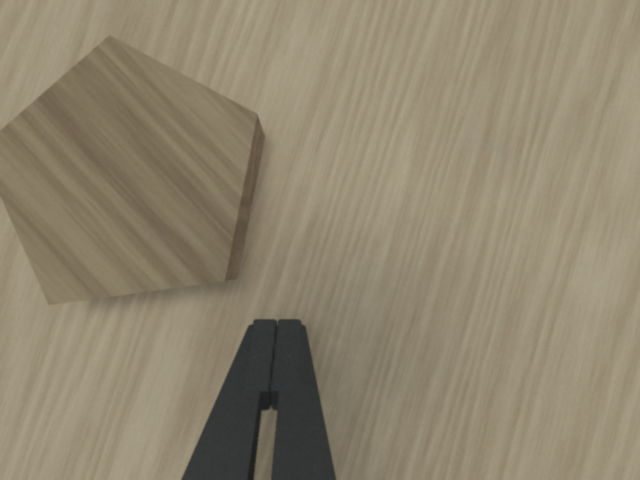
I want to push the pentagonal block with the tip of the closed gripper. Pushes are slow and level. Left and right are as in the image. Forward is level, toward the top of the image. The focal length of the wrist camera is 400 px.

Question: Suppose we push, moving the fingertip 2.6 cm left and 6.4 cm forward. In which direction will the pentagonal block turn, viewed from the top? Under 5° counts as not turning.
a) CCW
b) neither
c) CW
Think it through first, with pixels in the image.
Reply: The push goes from [277, 328] to [195, 123].
In the image, it goes mostly up.
The center of mass is at [139, 182]. Projected to the push's height, it's at [132, 179].
The push's line passes right of the center of mass.
Pushing up, right of the center of mass, turns it counterclockwise.
Answer: a

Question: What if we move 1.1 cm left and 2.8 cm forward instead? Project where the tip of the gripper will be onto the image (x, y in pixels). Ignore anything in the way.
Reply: [242, 238]

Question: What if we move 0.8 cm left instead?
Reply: [251, 328]

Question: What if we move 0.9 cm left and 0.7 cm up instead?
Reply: [245, 332]

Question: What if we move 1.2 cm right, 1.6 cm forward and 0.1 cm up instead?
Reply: [316, 274]

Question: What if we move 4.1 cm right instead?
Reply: [411, 328]
